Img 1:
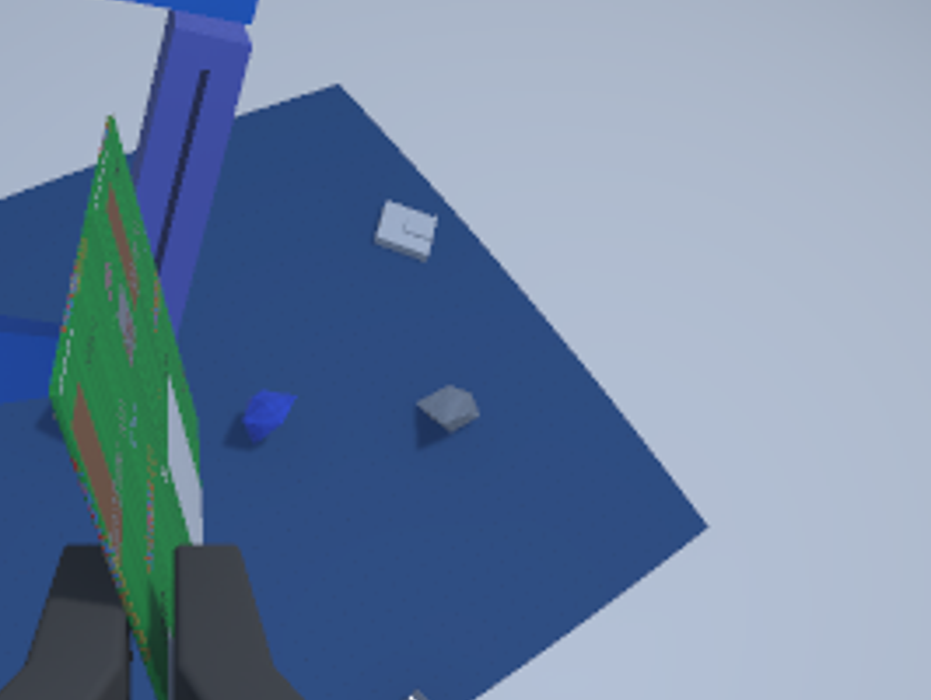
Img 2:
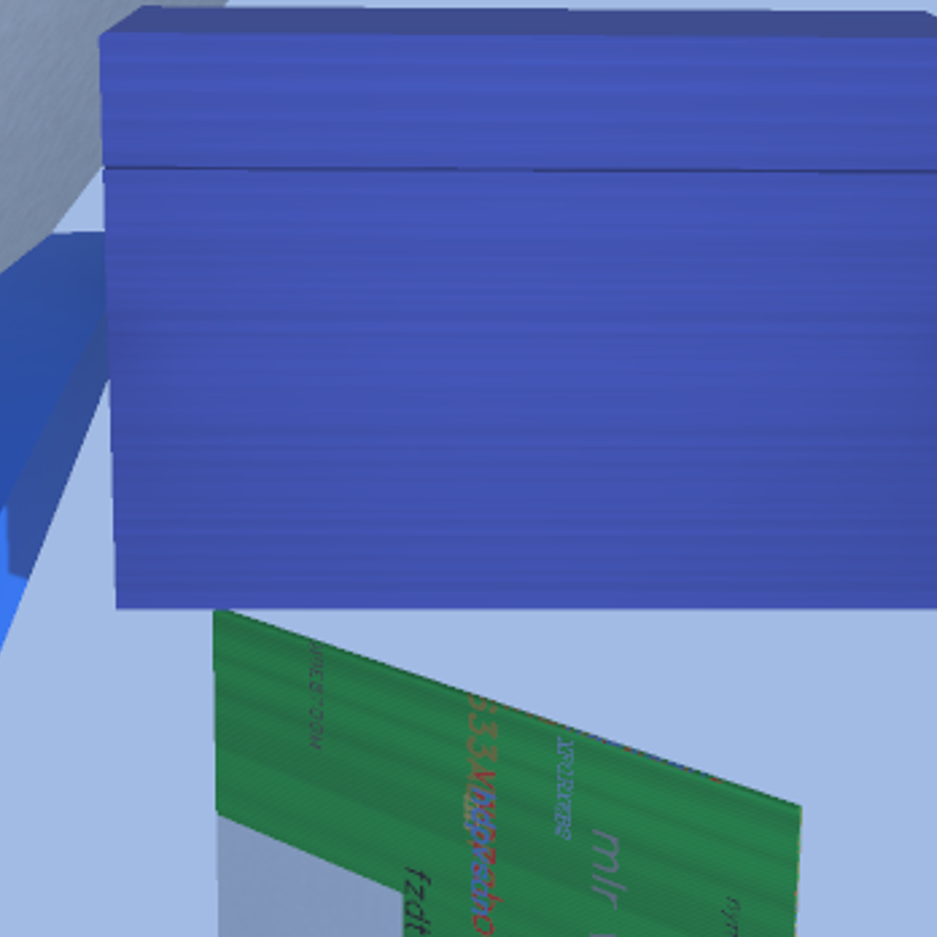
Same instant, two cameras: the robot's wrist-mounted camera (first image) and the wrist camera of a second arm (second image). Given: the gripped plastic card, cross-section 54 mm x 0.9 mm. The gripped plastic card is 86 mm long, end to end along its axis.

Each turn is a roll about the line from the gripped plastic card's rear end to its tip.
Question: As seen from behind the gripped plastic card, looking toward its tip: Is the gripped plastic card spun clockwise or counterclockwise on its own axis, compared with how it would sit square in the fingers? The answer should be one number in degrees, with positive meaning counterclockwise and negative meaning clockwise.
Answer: 14.0
